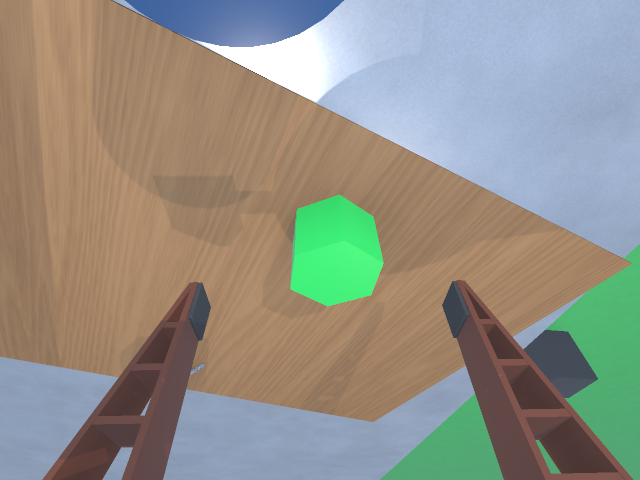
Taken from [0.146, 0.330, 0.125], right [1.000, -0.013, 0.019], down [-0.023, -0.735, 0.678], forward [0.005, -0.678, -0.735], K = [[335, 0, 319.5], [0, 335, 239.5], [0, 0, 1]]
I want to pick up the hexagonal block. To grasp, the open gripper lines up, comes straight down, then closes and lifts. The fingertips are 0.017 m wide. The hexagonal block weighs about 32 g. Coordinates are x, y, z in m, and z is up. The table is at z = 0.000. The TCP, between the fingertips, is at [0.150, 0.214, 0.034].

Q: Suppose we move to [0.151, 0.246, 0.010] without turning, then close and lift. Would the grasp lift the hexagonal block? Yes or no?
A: No

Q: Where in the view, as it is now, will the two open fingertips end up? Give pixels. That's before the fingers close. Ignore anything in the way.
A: [203, 203] and [450, 203]

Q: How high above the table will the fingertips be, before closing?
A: 0.010 m

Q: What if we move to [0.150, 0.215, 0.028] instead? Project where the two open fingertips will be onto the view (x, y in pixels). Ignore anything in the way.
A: [209, 284] and [443, 283]

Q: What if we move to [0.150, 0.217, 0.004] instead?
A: [220, 243] and [429, 242]

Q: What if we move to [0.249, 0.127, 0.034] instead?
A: [405, 380] and [573, 377]

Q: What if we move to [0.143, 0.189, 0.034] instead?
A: [206, 328] and [420, 326]

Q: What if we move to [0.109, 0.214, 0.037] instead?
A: [109, 302] and [354, 300]

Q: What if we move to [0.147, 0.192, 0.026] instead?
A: [217, 310] and [425, 308]
